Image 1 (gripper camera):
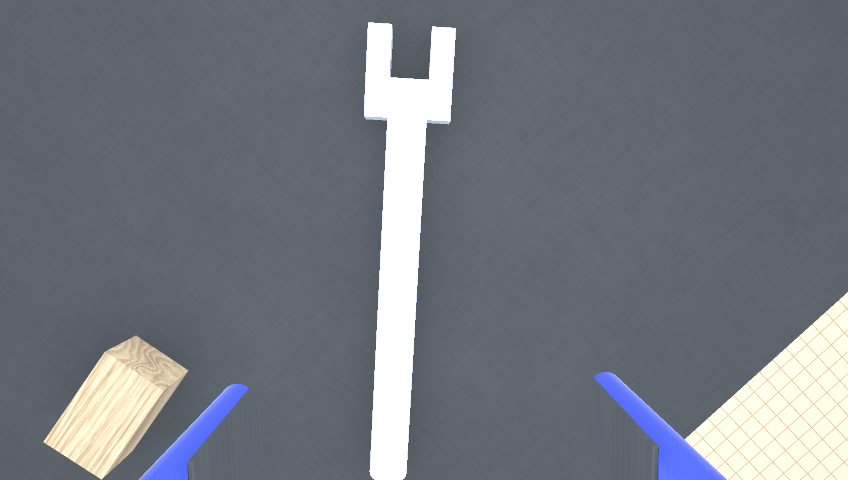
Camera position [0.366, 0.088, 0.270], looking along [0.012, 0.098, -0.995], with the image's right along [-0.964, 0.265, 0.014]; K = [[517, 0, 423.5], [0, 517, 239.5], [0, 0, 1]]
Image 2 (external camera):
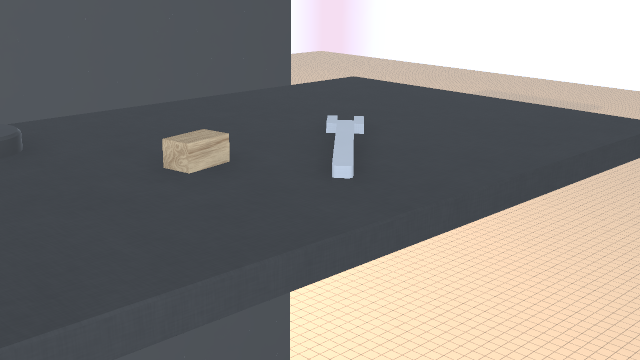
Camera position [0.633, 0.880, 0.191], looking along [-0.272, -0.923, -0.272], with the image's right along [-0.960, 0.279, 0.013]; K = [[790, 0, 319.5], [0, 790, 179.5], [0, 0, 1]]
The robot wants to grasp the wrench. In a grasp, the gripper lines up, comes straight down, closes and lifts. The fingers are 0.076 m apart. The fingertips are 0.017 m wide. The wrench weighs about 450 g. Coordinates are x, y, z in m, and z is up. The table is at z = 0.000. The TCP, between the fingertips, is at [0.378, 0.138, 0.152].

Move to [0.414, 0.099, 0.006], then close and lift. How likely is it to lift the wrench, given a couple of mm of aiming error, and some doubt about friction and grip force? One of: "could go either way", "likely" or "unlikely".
unlikely
